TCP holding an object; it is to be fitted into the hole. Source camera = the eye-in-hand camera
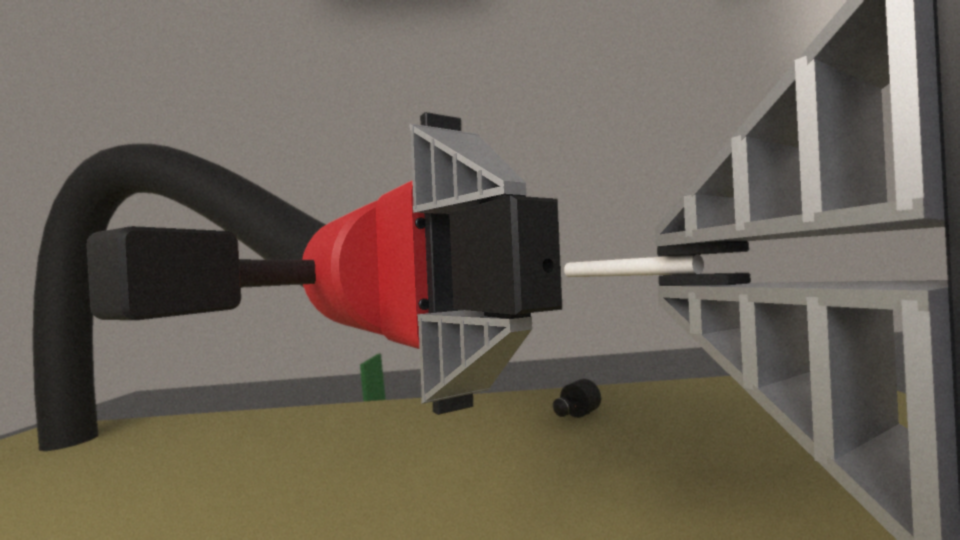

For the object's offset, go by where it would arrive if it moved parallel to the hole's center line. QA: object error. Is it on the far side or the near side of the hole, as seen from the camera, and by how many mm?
Near side, 1 mm
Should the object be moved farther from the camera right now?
Yes
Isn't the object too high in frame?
No
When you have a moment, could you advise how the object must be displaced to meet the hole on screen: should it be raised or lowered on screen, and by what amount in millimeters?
Raised, 2 mm
